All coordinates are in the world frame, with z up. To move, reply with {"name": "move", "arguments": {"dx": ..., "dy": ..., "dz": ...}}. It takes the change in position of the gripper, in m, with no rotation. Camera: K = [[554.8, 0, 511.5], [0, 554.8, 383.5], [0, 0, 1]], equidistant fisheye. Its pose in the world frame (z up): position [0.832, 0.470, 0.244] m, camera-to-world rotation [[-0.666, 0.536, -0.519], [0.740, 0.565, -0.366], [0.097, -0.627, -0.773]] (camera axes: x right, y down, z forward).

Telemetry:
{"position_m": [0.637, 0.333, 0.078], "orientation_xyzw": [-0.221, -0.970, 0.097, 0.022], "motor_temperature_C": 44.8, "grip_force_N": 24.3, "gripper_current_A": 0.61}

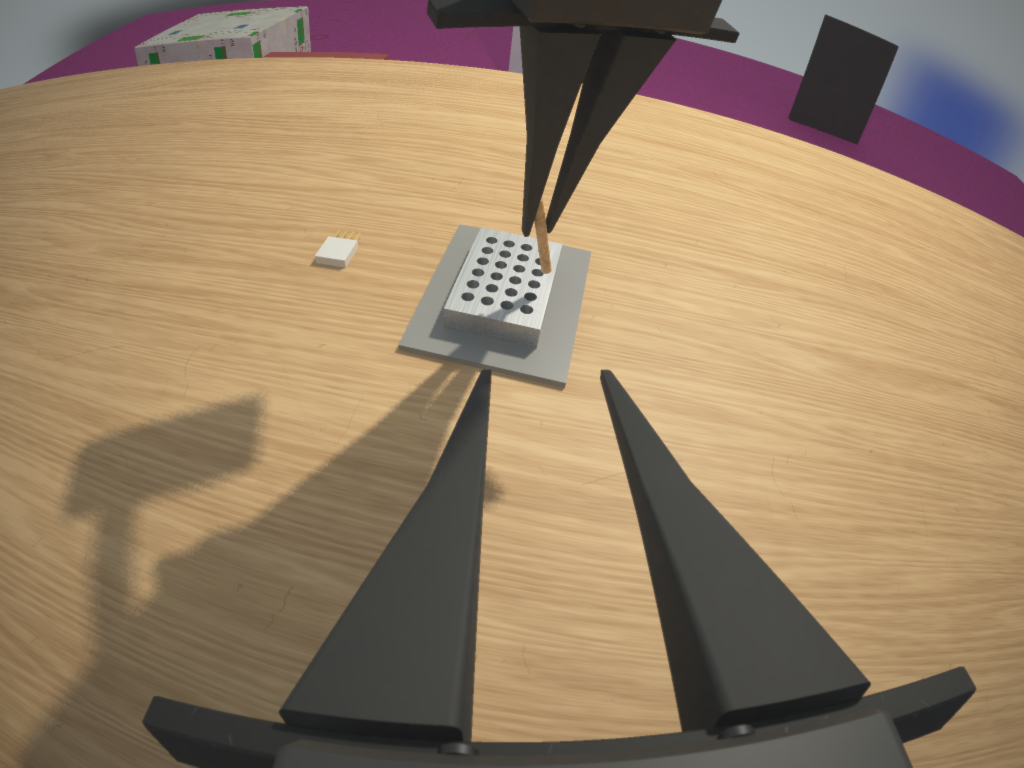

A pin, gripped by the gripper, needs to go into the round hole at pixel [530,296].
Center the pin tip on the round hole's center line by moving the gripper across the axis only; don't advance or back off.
{"name": "move", "arguments": {"dx": 0.011, "dy": 0.000, "dz": 0.000}}
